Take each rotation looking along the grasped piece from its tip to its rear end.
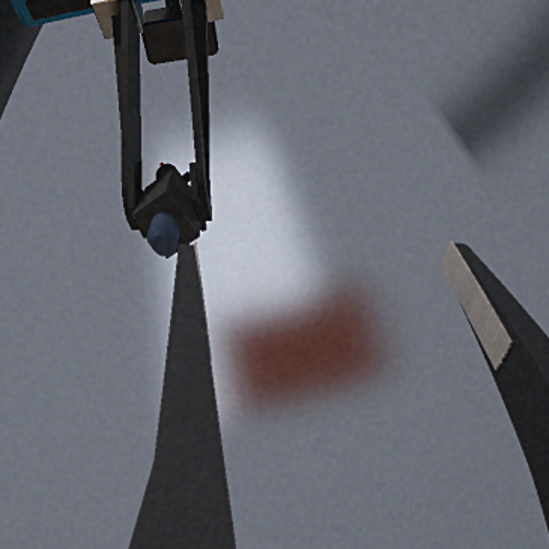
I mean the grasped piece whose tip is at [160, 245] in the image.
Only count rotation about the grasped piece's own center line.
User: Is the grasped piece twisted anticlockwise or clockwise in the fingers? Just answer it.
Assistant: Anticlockwise
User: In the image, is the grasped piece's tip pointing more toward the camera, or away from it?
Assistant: Toward
